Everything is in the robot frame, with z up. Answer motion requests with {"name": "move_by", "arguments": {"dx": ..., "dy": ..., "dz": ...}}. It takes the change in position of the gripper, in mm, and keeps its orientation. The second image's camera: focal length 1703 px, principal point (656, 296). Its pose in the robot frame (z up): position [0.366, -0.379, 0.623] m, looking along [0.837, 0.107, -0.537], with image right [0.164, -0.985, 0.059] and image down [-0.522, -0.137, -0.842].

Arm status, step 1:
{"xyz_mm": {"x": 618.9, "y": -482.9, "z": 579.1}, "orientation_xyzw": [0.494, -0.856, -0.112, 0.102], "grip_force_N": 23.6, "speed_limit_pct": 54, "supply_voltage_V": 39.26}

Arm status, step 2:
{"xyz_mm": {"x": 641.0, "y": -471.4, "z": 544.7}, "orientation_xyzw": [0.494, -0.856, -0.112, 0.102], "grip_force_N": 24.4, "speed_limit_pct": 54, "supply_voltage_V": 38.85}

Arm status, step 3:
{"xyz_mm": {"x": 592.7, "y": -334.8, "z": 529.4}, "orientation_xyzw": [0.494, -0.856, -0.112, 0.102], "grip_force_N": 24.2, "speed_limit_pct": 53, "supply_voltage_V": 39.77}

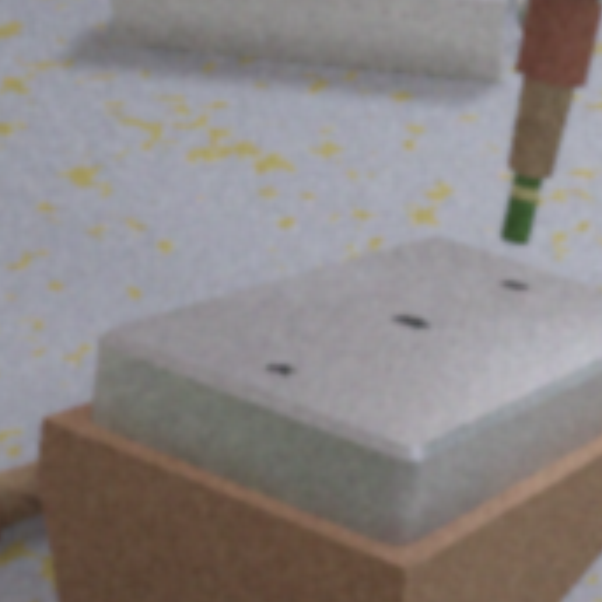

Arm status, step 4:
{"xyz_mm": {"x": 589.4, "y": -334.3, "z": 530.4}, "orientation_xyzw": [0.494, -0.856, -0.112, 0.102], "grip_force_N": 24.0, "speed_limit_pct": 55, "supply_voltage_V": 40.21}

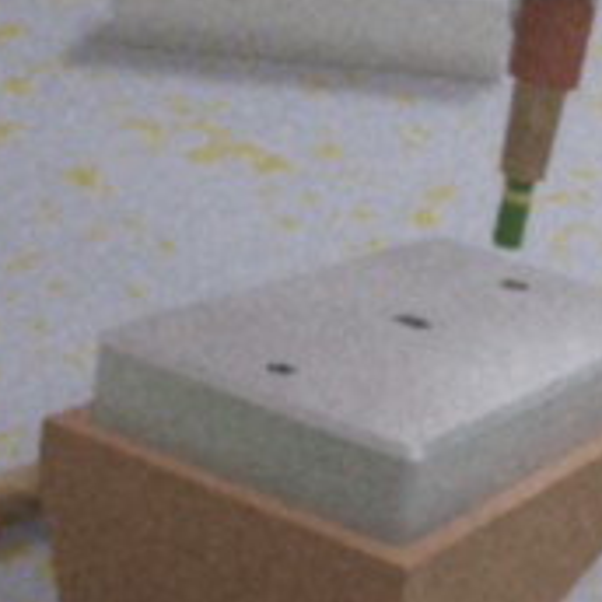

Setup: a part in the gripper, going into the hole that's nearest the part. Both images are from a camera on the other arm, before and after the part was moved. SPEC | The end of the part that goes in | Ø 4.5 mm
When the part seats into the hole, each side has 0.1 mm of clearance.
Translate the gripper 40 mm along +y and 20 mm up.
{"name": "move_by", "arguments": {"dx": 0.0, "dy": 40.0, "dz": 20.0}}

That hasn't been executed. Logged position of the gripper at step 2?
{"x": 641.0, "y": -471.4, "z": 544.7}

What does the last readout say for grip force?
24.0 N
